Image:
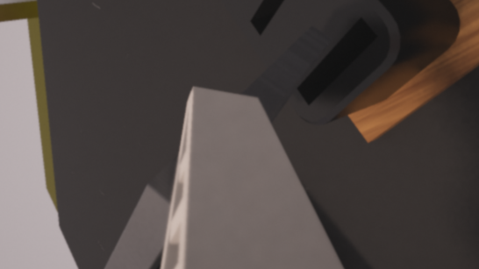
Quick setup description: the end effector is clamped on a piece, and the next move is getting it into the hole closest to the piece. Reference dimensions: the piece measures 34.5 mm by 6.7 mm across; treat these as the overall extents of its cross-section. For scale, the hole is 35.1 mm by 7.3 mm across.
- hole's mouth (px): x=332, y=65
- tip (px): x=291, y=76
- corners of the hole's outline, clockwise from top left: x=361, y=16, x=377, y=36, x=308, y=105, x=296, y=88
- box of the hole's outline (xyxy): [296, 16, 377, 105]
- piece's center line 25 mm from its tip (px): x=260, y=111
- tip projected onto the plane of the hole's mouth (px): x=314, y=69
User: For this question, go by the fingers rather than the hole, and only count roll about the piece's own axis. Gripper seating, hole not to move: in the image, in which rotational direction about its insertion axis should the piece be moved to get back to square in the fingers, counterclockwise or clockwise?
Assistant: Counterclockwise
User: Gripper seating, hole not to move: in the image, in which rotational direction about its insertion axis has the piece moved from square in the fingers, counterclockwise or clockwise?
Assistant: Clockwise
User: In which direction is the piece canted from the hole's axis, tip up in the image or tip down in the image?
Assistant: up
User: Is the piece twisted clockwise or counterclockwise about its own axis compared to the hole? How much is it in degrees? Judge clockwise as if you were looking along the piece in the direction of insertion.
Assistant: 8° counterclockwise
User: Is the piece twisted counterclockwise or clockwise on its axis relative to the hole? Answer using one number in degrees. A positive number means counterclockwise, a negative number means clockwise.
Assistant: 8
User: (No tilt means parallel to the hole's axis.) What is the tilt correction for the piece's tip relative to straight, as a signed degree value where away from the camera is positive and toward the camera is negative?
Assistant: -21°
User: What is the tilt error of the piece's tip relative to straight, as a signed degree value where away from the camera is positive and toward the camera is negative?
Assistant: +21°
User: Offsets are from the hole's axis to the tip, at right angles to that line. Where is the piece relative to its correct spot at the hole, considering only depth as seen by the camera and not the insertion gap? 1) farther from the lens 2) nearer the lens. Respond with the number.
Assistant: 1
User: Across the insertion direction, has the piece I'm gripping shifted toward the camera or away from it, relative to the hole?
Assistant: It has shifted away from the camera.
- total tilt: 26°
